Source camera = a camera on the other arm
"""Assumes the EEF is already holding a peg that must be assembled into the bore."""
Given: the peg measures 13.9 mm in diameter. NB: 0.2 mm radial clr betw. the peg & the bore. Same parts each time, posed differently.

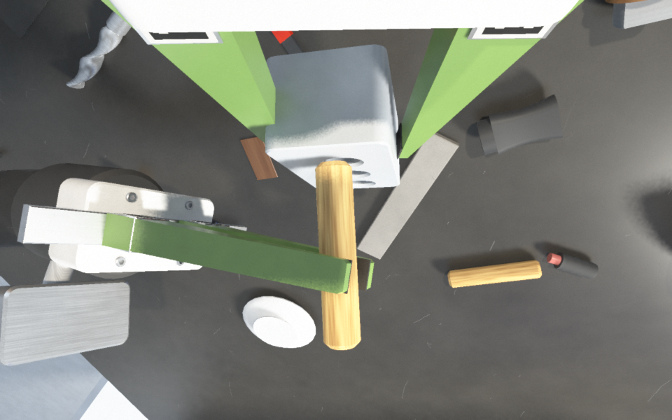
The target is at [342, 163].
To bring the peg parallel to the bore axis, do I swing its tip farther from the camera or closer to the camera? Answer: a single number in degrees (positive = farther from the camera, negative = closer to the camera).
5

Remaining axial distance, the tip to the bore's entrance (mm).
1.1 mm

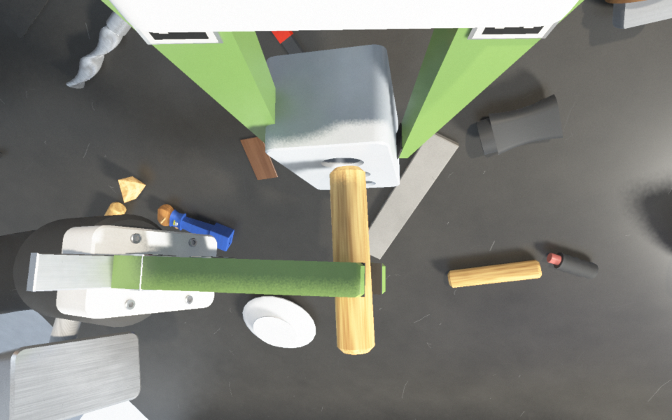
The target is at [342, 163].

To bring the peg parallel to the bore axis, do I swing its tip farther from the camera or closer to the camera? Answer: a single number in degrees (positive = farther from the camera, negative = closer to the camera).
1

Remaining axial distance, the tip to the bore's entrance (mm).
2.4 mm

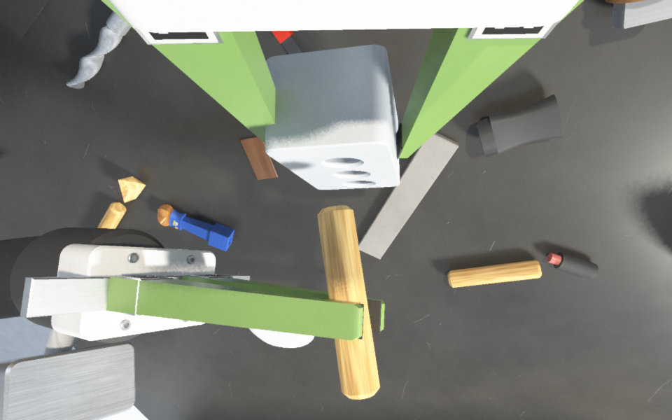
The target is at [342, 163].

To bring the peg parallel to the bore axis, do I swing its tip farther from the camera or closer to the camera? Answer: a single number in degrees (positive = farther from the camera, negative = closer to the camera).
-1

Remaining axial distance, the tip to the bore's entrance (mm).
17.8 mm

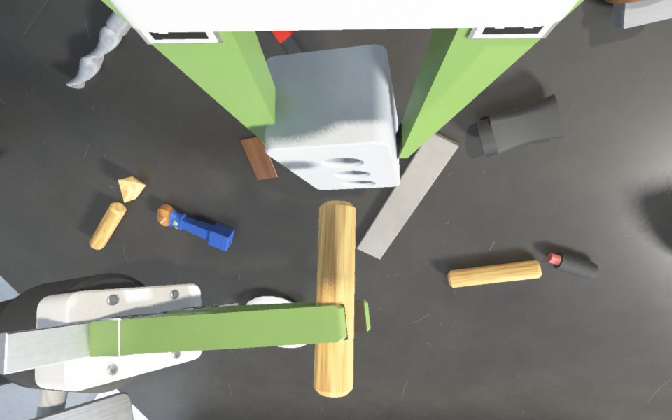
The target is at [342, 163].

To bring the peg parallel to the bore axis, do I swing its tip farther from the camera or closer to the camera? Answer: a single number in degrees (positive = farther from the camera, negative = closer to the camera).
-3

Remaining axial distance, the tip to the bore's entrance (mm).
15.9 mm

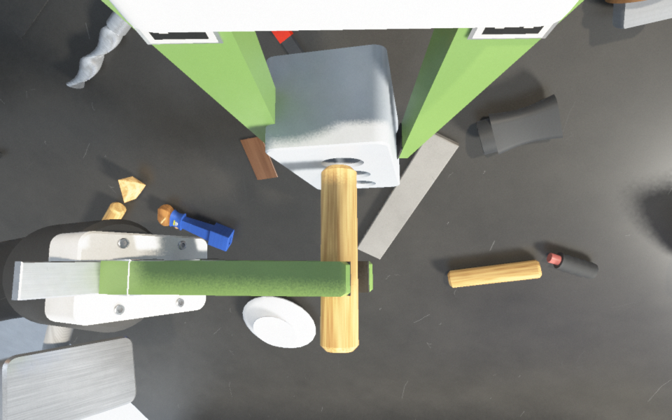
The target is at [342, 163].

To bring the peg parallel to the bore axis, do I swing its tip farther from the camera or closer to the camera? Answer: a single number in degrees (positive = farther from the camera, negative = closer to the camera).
-3

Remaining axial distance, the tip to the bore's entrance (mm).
1.7 mm

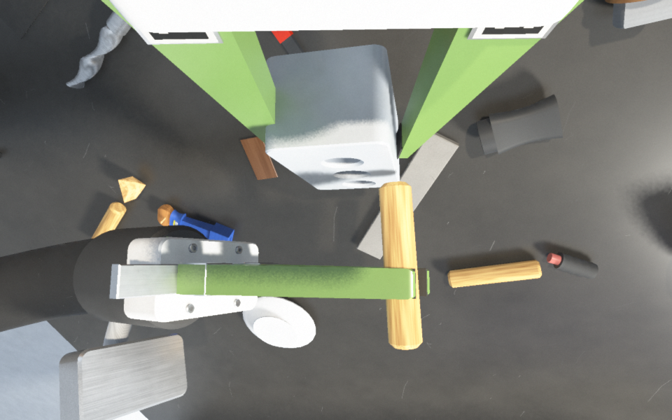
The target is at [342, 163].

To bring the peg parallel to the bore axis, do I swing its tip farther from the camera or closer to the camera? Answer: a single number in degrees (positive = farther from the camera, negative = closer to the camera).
1

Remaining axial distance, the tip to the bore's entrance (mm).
5.0 mm
